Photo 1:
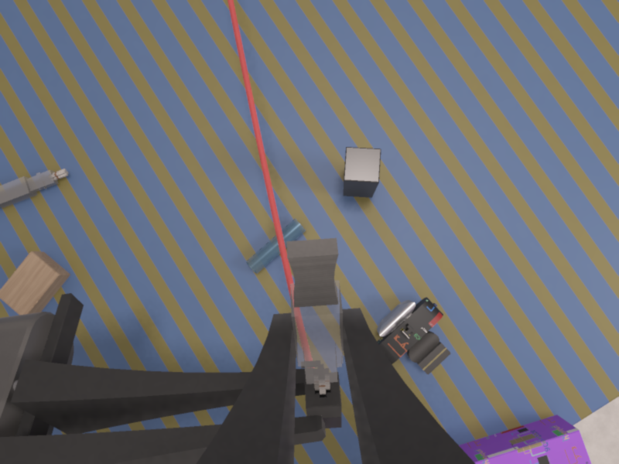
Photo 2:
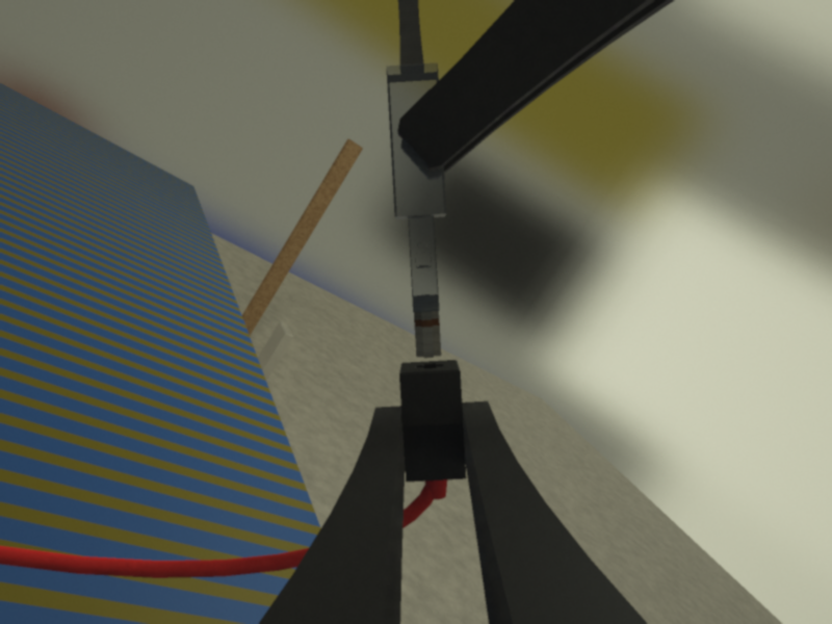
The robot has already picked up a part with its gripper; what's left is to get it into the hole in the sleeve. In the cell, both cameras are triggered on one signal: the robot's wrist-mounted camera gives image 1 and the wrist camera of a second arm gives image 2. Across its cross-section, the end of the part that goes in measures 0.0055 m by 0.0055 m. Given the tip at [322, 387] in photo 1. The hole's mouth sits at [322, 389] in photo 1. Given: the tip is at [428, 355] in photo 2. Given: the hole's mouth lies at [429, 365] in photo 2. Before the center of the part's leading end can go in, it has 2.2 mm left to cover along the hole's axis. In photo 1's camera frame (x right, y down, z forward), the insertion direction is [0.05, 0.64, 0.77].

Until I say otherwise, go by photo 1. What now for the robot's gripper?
It's lined up and straight, so push it straight in.
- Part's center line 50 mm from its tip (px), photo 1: [317, 318]
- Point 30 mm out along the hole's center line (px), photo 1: [319, 353]
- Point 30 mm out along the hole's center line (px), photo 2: [421, 230]
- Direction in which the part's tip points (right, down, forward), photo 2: [0.06, 0.99, 0.10]
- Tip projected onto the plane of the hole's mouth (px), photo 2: [429, 365]
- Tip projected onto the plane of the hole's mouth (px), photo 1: [322, 389]
